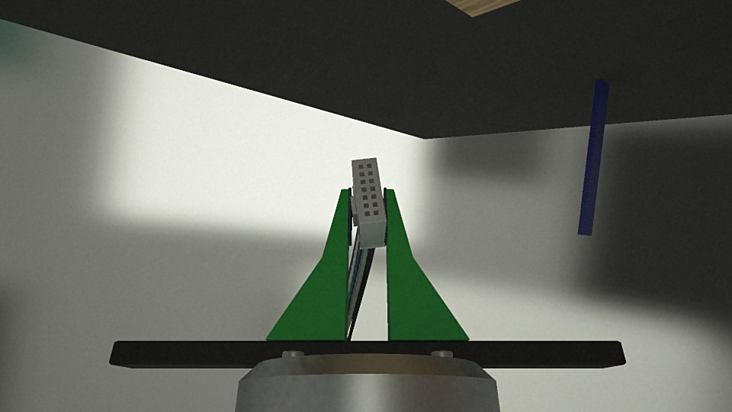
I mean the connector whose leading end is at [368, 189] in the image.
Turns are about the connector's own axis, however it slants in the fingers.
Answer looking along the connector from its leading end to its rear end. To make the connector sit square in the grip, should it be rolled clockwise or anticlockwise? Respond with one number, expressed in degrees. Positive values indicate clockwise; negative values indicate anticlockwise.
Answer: 7
